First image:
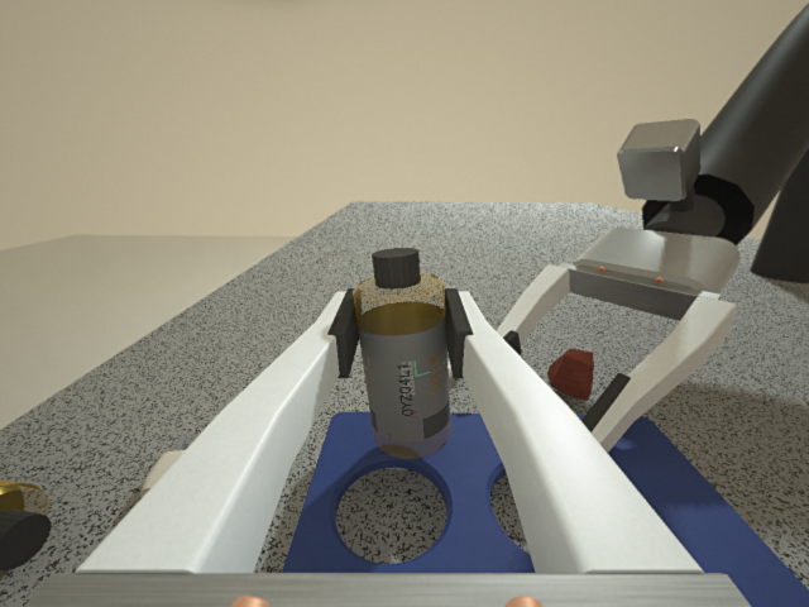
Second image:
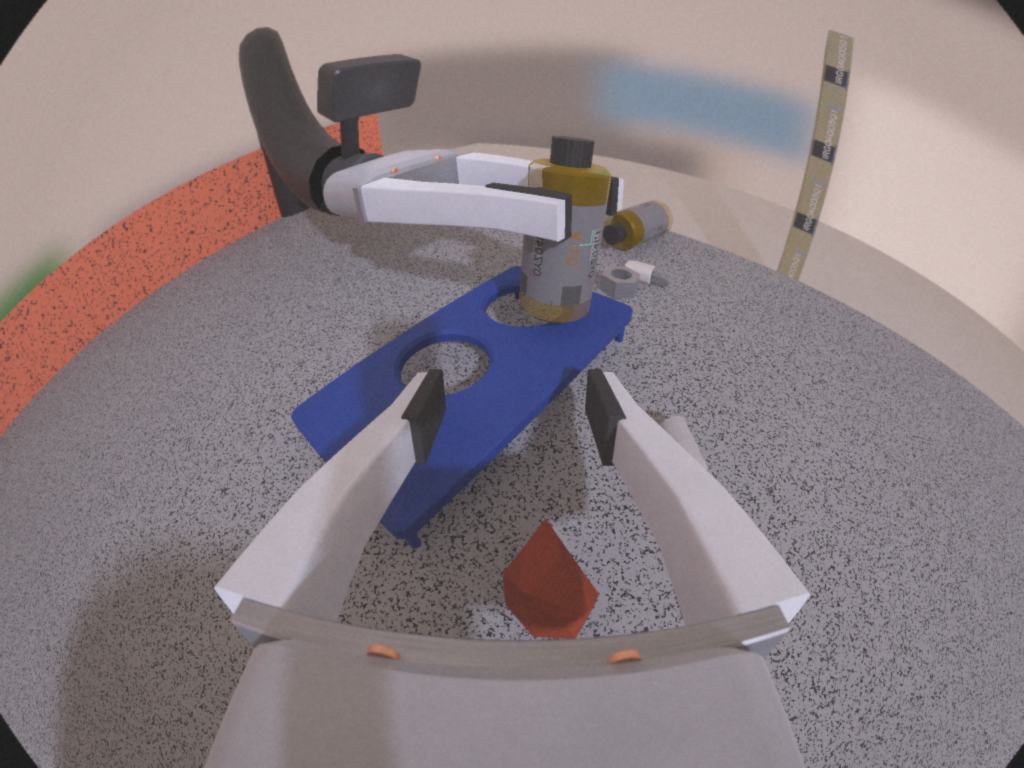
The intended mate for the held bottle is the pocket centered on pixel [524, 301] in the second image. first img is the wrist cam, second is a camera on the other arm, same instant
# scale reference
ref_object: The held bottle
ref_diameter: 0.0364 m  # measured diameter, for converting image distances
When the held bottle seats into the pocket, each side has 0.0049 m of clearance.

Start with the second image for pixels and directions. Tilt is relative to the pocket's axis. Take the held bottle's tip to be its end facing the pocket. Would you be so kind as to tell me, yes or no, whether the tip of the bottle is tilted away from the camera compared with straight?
No

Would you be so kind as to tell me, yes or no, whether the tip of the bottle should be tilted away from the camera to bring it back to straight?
Yes

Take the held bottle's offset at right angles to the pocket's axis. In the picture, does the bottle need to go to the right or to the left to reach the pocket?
It needs to go to the left.

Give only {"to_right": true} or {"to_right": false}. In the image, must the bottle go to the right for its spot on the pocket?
{"to_right": false}

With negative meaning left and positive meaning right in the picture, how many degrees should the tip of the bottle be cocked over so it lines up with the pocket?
4.8°

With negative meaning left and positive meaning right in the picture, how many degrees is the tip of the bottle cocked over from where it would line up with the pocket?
-4.8°

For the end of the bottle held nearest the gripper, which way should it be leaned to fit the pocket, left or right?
left

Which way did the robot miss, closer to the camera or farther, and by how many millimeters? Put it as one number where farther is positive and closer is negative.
-22.7 mm
